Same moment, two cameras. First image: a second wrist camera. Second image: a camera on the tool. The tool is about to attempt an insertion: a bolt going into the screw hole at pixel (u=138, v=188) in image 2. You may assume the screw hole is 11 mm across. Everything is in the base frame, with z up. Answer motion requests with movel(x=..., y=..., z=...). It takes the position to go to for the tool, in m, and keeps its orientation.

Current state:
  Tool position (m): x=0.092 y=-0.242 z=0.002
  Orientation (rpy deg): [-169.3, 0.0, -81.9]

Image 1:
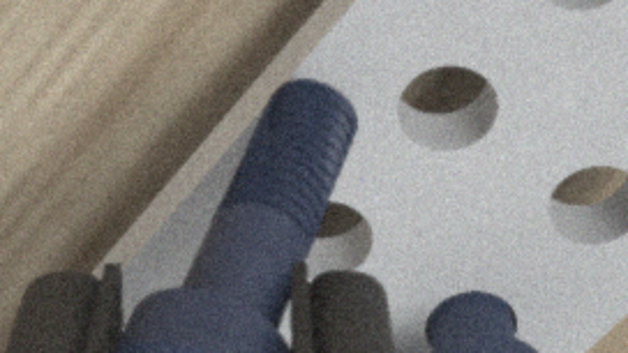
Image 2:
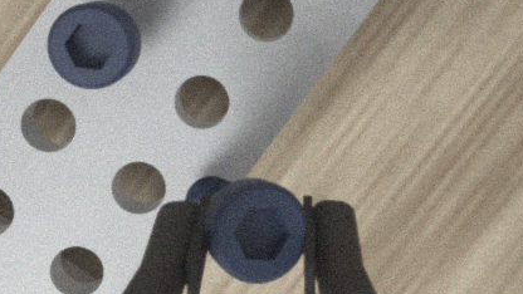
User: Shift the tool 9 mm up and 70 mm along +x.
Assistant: movel(x=0.162, y=-0.242, z=0.011)
